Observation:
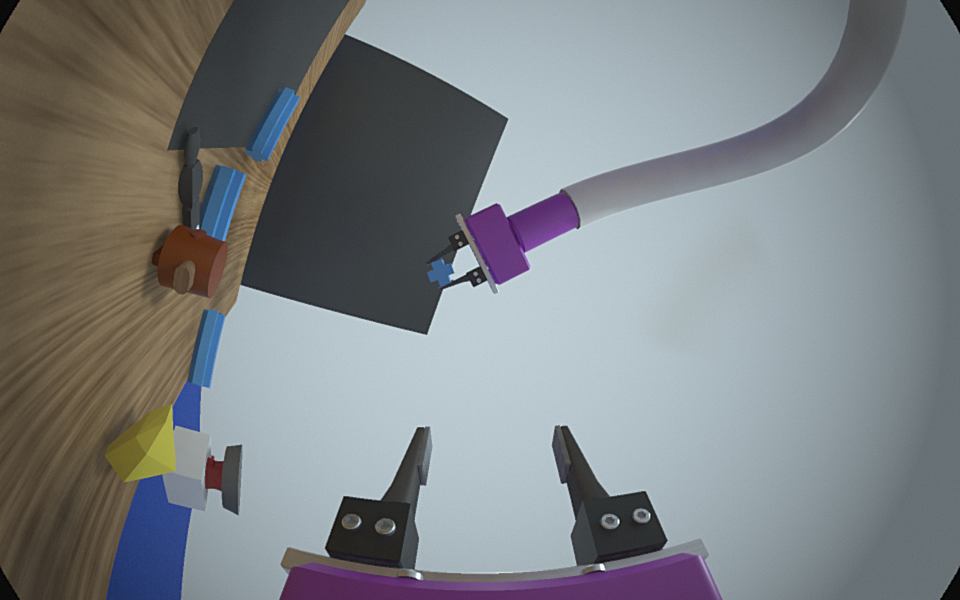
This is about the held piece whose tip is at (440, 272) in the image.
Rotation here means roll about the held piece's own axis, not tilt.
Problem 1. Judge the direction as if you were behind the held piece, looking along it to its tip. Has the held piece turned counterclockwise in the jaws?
Yes
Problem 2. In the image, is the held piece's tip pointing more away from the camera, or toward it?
Toward
